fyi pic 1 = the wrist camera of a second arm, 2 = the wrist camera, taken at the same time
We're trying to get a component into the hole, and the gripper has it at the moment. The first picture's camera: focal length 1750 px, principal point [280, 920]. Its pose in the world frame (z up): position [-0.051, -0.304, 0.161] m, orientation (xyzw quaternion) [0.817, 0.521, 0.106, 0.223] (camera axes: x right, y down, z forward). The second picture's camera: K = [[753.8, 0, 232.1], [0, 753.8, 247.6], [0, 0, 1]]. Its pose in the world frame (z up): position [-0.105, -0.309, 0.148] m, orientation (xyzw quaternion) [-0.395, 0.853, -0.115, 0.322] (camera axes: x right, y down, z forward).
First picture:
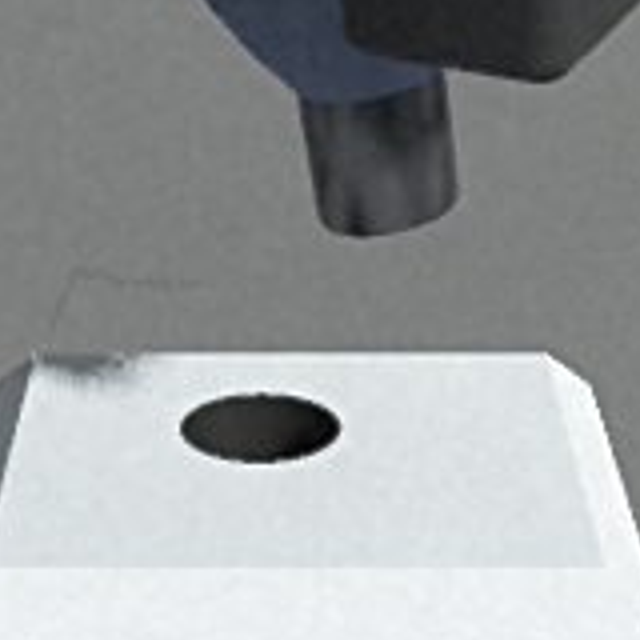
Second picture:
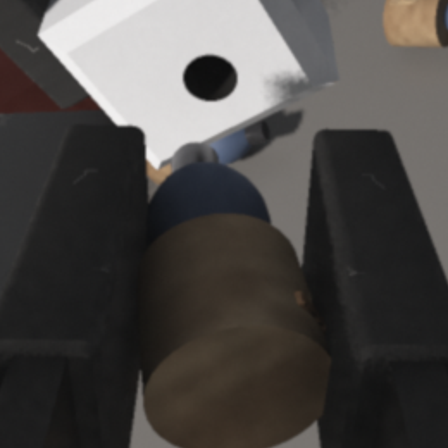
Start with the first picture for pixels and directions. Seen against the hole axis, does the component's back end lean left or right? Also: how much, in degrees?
11 deg left

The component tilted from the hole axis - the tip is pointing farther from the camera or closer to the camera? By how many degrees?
2 deg farther

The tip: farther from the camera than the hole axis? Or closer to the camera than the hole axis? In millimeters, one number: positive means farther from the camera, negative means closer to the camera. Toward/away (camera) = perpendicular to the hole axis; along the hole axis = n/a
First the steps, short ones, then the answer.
The first picture: tip at [389, 208], hole at [260, 427]
The second picture: tip at [194, 161], hole at [210, 78]
Let g be the gap along the axis, d the offset away from the first picture's camera, and s the offset to the right in the first picture
s ≈ 4.7 mm
In the first picture it looks 7.9 mm out along the axis: 0.91 g + 0.42 d - 0.02 s = 7.9
In the second picture it looks -1.4 mm across the axis (right is positive): 0.55 d - 0.84 s = -1.4
Solving: g = 6.6 mm, d = 4.6 mm
Answer: 4.6
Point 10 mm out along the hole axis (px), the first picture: [258, 153]
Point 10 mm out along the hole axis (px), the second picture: [208, 133]
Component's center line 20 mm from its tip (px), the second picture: [217, 278]
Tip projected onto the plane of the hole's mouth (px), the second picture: [196, 125]
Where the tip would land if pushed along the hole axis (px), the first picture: [382, 376]
